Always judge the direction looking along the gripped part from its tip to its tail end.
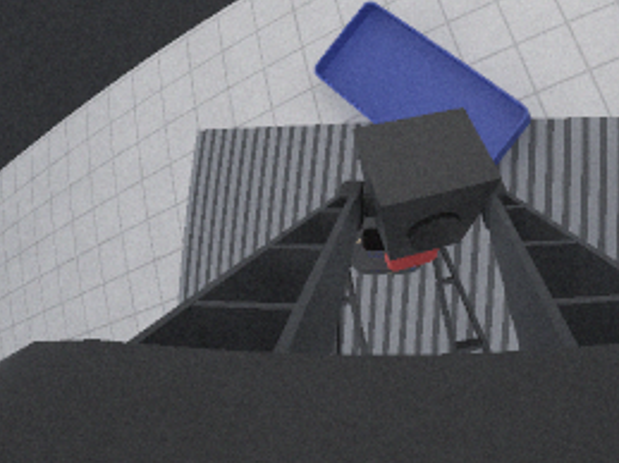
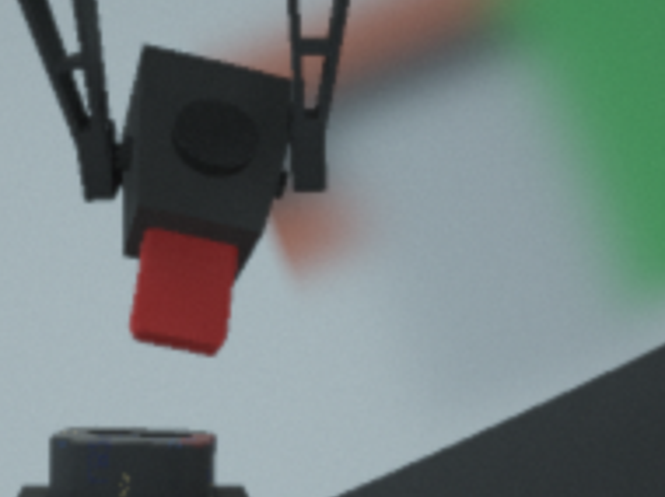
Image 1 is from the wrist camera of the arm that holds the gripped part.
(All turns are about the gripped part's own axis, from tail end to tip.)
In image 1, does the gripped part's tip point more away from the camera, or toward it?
Away
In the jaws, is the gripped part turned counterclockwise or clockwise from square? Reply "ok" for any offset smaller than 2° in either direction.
Clockwise
